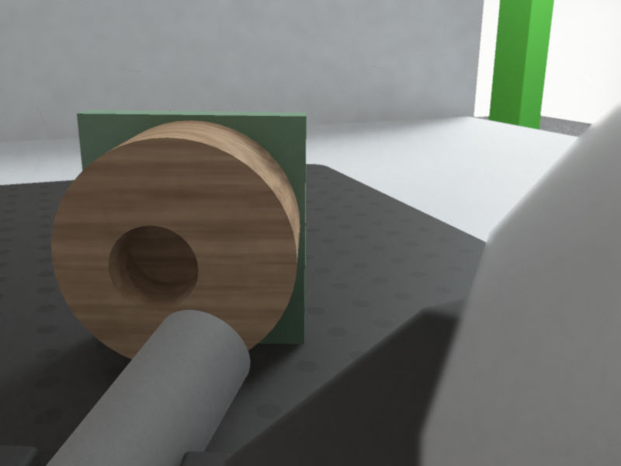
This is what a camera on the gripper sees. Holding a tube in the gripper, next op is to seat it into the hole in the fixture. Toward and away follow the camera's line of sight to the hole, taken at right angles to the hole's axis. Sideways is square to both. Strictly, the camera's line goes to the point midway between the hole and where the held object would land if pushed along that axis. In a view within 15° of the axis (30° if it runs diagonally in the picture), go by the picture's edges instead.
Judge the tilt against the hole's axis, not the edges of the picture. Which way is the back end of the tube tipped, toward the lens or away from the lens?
Away from the lens
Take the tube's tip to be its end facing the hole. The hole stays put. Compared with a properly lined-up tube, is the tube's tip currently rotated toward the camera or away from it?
The tip is rotated 20° toward the camera.
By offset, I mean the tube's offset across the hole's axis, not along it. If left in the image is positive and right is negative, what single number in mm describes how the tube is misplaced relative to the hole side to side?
-20.9 mm
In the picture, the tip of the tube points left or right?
right
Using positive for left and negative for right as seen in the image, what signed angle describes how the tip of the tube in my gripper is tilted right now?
-9°
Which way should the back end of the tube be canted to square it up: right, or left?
It should be canted right.
